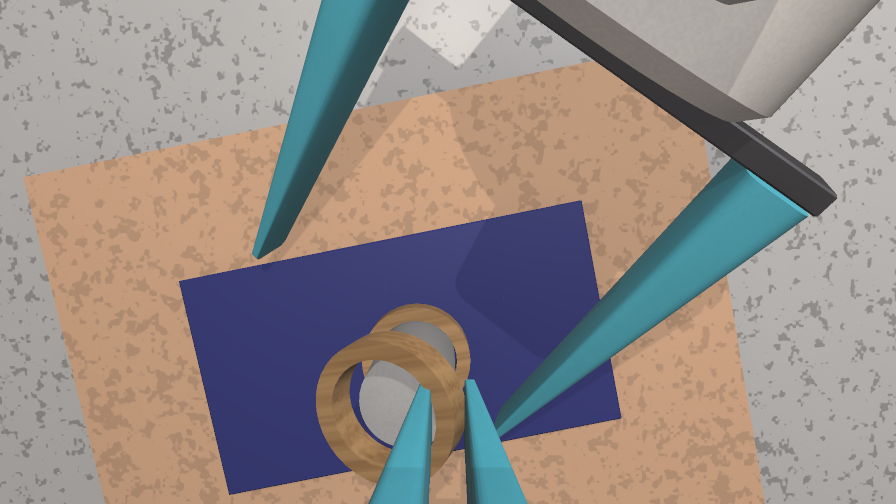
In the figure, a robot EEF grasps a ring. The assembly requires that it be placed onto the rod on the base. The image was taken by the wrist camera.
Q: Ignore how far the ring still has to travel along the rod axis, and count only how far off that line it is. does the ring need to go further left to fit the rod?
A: no
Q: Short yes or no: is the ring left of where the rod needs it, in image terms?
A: Yes
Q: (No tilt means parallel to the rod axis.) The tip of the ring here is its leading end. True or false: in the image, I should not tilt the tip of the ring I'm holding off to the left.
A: False
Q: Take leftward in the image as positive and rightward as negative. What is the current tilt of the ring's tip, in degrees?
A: -19°
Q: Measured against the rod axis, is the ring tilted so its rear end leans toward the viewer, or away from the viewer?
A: Away
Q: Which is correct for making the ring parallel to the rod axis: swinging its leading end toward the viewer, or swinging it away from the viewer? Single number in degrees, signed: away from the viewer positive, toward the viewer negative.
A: 11
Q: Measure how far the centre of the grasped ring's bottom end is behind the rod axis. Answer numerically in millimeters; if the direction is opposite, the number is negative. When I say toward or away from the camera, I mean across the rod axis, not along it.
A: -2
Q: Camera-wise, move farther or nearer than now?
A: Farther
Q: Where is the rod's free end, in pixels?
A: (407, 400)
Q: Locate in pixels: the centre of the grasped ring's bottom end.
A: (397, 400)
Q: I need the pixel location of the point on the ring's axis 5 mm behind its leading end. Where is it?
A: (388, 409)
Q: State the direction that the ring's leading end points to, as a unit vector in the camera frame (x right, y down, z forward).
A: [0.35, -0.17, 0.92]
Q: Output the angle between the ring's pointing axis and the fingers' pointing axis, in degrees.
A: 21
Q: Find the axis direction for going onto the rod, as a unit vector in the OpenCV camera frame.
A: [0.00, -0.07, 1.00]
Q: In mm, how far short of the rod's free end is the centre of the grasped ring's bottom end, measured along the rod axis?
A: 9 mm
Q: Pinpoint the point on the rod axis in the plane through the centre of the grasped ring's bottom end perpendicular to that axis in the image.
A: (405, 412)
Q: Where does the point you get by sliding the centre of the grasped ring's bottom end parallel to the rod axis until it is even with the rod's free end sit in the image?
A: (400, 388)
